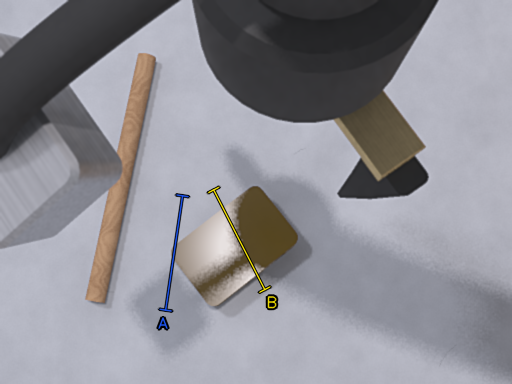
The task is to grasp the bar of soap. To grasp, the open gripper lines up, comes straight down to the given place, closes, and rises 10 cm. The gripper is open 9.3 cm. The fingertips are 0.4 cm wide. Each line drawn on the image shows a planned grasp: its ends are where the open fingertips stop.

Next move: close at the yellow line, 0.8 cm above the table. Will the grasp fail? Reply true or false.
false
